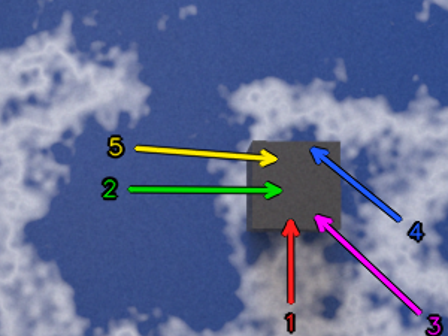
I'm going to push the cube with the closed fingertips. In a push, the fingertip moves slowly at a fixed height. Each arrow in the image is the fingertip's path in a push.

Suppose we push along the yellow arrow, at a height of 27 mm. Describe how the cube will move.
It slides, and turns clockwise by about 25° (seen from above).
